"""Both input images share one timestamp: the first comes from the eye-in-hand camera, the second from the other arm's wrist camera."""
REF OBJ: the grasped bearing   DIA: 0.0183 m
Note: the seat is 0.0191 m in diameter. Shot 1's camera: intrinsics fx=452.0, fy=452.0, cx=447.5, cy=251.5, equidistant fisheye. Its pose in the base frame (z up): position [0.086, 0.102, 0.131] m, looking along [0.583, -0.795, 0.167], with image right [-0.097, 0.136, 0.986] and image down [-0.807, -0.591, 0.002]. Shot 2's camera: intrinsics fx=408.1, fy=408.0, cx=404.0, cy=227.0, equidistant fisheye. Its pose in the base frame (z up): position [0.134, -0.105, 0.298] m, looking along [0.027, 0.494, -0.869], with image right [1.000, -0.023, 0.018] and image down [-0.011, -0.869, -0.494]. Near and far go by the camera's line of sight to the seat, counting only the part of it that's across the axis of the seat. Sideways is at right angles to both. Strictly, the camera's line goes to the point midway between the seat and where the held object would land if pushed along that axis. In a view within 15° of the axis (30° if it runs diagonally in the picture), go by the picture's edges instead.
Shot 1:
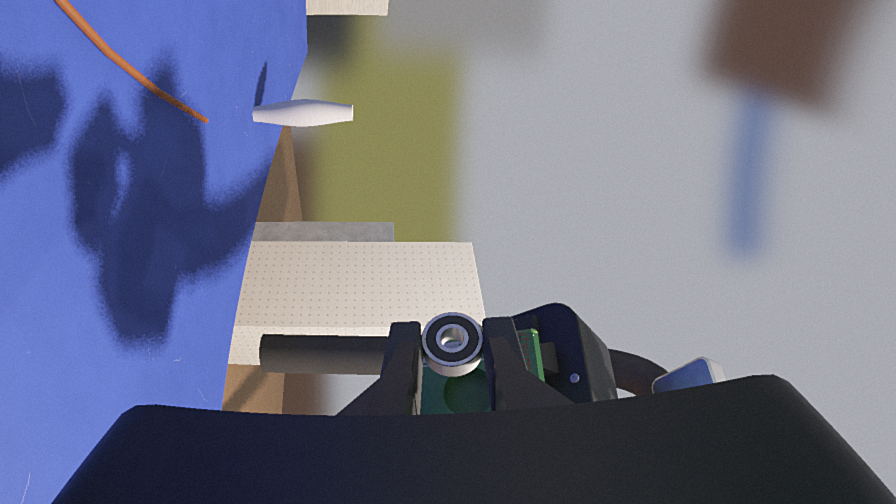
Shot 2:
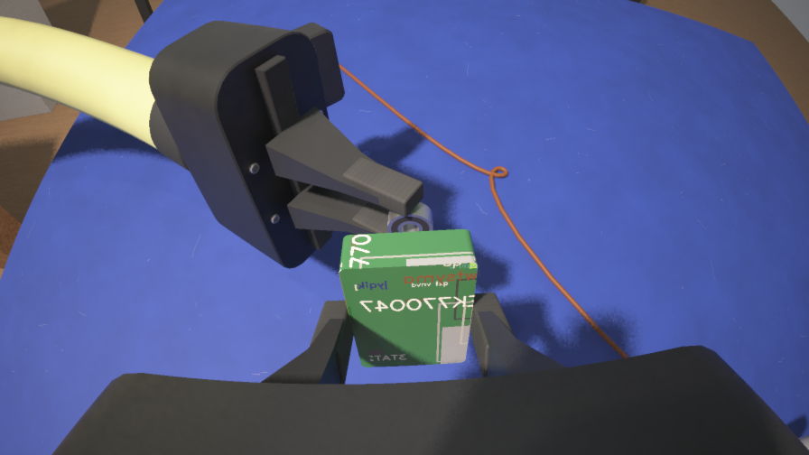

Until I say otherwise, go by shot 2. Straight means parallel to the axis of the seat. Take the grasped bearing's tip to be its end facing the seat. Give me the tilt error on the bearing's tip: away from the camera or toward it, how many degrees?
Away from the camera, 10°

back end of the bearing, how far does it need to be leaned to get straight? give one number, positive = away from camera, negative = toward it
+10°
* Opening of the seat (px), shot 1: (469, 391)
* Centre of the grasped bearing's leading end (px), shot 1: (452, 349)
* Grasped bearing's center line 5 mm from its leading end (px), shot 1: (452, 341)
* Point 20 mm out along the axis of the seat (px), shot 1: (459, 374)
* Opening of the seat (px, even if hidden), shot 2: (400, 287)
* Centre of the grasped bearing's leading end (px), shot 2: (410, 229)
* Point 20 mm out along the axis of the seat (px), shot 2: (399, 248)
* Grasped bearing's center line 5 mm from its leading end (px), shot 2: (410, 219)
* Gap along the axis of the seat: 30.5 mm
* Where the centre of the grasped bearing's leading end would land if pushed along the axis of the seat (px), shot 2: (413, 286)
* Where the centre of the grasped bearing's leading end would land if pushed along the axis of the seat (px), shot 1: (468, 380)
